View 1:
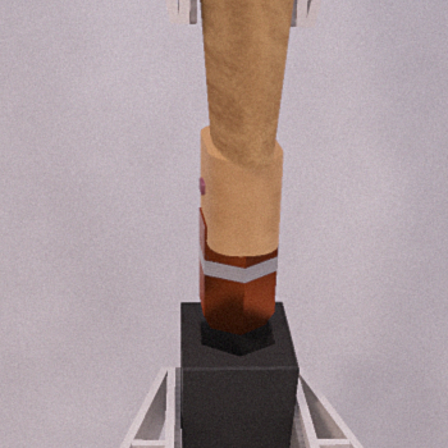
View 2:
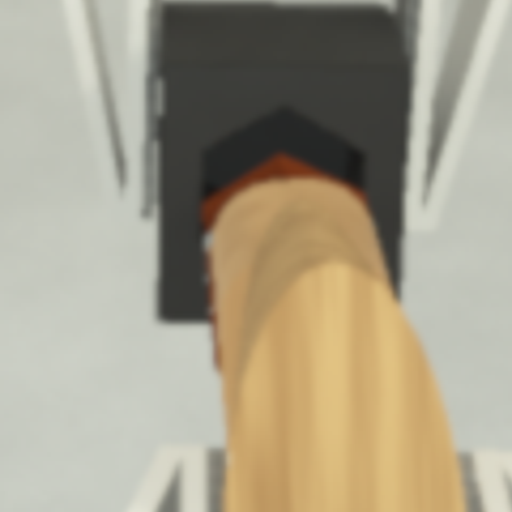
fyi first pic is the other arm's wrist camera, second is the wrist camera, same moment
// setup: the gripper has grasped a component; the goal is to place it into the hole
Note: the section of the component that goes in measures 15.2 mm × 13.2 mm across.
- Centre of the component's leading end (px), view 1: (235, 317)
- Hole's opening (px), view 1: (236, 332)
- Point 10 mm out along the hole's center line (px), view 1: (238, 286)
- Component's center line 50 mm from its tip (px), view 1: (242, 56)
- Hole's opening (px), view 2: (282, 197)
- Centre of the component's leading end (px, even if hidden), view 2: (283, 230)
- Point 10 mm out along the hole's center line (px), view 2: (287, 233)
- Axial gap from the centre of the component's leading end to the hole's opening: 1.7 mm
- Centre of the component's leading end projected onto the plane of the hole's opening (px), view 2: (282, 224)
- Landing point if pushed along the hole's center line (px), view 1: (235, 325)
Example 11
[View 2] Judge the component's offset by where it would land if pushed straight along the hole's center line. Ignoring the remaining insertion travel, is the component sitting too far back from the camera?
Yes.
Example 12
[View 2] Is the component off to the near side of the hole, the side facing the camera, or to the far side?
far
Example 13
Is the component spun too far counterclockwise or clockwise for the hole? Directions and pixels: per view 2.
Counterclockwise
